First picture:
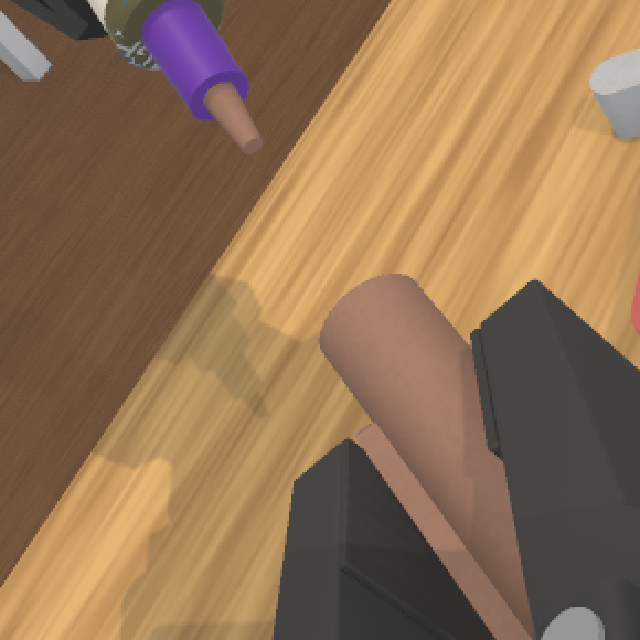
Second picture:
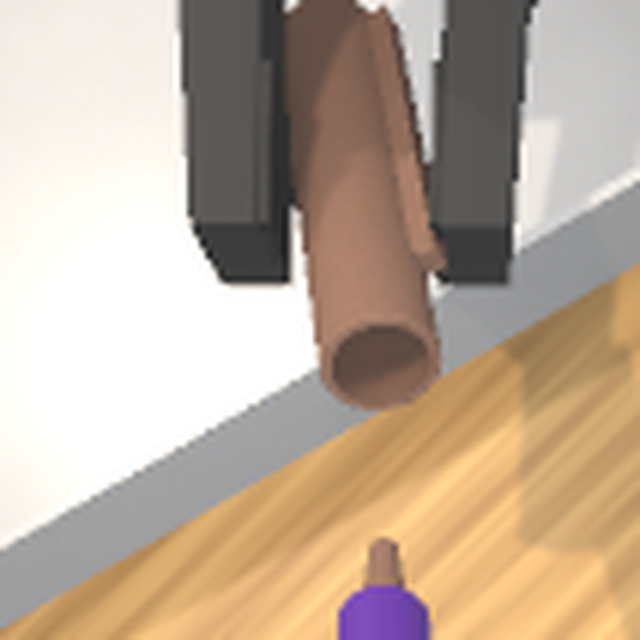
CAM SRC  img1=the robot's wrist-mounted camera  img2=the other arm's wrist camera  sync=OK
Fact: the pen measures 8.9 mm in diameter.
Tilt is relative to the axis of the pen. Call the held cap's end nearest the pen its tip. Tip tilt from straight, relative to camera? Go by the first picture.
8° away from the camera.
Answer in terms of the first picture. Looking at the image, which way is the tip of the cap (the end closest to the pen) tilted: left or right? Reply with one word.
left
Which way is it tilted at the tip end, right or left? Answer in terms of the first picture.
left
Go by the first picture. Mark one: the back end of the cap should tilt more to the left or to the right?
left
